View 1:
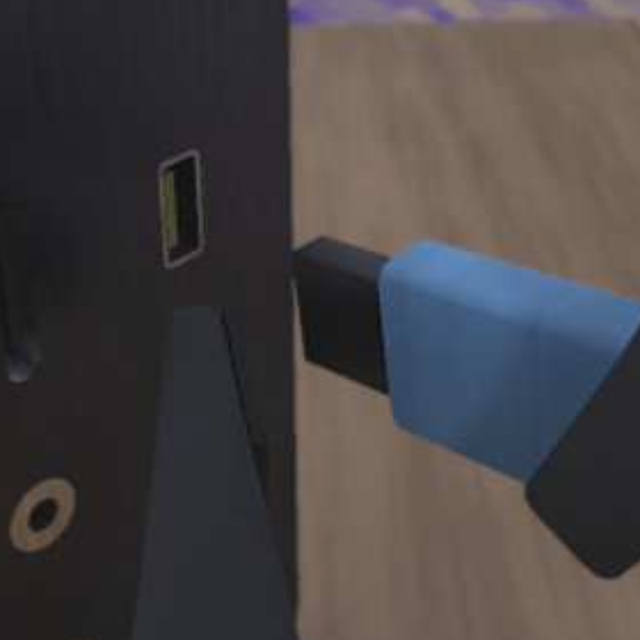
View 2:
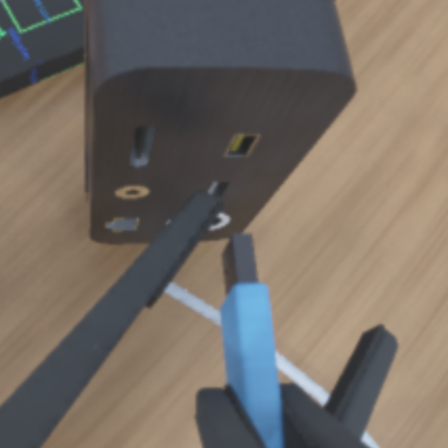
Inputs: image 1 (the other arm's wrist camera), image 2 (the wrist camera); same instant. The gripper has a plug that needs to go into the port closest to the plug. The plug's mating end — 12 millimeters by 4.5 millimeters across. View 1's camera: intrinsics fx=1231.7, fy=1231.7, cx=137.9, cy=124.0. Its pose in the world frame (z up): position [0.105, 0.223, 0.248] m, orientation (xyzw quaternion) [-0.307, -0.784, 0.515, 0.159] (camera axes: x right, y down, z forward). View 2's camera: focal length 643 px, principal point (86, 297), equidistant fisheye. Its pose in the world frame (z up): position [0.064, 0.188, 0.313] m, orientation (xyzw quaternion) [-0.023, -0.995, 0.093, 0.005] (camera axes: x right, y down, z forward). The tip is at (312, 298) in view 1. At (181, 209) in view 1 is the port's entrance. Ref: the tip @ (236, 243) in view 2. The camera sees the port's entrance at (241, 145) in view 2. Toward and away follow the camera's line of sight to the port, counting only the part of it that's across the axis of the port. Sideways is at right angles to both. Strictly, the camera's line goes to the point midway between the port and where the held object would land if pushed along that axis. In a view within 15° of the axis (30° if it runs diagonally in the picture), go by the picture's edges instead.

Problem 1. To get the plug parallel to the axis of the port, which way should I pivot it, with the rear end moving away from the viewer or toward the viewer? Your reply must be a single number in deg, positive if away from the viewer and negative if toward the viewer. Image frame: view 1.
5.7

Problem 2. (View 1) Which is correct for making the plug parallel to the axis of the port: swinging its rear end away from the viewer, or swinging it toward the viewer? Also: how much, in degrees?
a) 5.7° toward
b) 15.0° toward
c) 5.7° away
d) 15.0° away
c

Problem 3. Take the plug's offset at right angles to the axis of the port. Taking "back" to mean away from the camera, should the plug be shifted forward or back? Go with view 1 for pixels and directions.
back

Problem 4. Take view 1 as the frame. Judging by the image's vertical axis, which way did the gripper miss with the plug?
Down

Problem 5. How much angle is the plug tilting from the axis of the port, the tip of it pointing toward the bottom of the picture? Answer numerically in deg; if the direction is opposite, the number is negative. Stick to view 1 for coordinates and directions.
5.4
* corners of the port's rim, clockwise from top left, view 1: (161, 167), (194, 153), (199, 248), (168, 265)
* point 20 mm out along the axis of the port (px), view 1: (313, 274)
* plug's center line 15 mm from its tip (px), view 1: (436, 343)
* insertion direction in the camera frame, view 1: [-0.65, -0.28, 0.71]
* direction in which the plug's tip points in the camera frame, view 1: [-0.62, -0.16, 0.77]
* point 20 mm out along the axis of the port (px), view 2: (251, 228)
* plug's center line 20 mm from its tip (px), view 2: (246, 332)
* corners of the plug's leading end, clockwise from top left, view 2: (231, 232), (252, 232), (240, 254), (220, 254)
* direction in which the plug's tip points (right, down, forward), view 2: [-0.03, -0.95, 0.32]
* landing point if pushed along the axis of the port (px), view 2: (224, 144)
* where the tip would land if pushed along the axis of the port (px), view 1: (153, 216)
